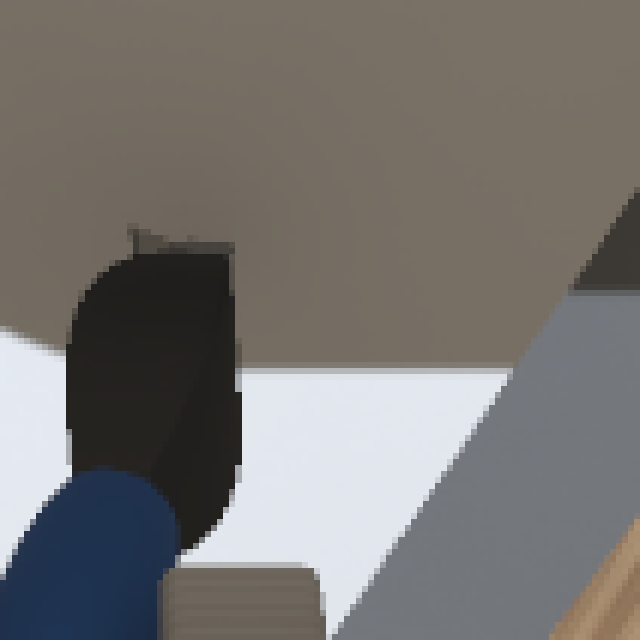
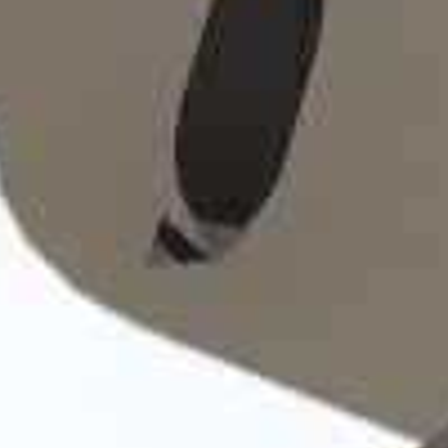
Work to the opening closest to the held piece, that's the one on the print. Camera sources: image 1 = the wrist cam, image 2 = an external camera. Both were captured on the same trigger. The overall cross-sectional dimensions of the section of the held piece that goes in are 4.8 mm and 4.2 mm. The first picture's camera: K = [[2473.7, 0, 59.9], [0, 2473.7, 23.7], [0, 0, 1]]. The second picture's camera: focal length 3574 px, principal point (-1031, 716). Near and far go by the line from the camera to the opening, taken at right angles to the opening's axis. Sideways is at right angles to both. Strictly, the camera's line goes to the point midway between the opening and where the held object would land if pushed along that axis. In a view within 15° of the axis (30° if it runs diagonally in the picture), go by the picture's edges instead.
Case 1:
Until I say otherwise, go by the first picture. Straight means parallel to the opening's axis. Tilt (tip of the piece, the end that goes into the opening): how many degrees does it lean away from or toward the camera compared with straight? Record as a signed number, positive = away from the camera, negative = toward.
7°

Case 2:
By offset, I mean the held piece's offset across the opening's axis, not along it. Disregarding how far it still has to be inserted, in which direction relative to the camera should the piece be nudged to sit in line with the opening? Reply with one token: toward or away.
away

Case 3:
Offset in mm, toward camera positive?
0.9 mm

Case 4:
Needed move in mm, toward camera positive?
-0.9 mm

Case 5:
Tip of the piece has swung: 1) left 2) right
2

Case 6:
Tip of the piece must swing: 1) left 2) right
1

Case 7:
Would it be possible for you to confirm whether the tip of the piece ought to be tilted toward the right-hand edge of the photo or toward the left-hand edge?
It ought to be tilted toward the left-hand edge.

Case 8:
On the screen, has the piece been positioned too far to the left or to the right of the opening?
It has been positioned too far to the right.

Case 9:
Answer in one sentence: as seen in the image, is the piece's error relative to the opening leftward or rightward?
Its error is rightward.

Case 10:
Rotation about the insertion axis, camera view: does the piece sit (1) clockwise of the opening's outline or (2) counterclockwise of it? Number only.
2
